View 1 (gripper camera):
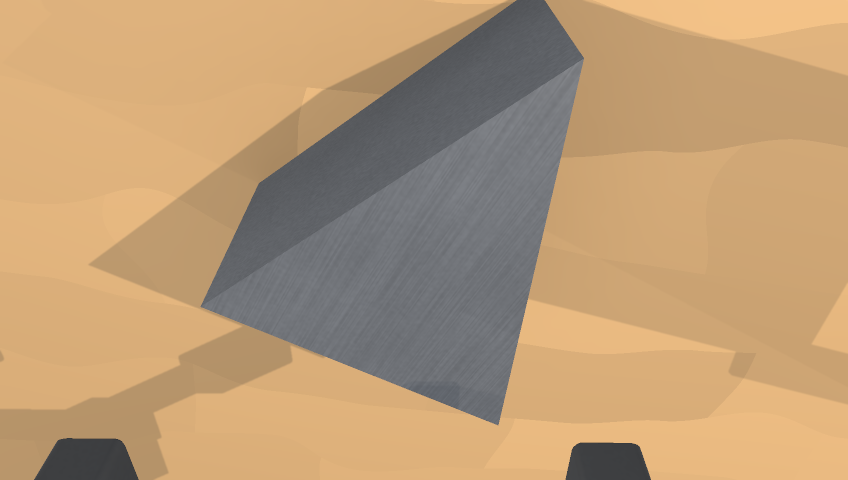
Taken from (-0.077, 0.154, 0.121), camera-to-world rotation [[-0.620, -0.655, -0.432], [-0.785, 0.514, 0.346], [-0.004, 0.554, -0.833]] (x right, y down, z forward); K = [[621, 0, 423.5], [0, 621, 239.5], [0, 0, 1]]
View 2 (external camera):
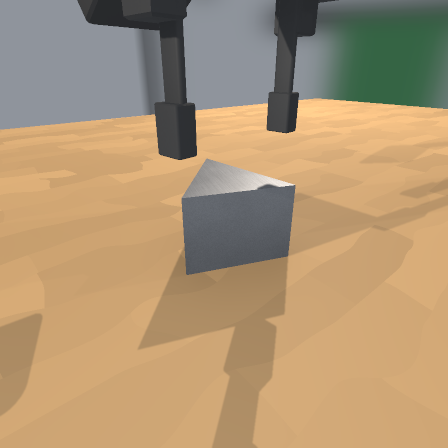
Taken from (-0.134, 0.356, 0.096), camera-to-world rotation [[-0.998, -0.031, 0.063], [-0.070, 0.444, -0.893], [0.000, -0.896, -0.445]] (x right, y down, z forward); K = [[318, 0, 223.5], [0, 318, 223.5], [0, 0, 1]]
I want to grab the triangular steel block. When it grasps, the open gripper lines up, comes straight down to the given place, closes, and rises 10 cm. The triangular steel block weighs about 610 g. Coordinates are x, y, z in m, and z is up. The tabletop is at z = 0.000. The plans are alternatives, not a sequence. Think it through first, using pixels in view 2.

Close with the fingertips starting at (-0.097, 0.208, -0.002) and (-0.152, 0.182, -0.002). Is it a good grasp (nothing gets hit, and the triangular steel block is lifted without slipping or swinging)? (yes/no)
Open fingertips: (175, 262) and (271, 242)
Their height above the table: -0.002 m
Way in: a finger hits the table at (268, 235).
Answer: no

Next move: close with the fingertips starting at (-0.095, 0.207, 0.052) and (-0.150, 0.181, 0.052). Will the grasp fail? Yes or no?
Open fingertips: (164, 167) and (274, 156)
Their height above the table: 0.052 m
Way in: clear.
Between the pads: nothing. They close 0.009 m short of it.
Answer: Yes
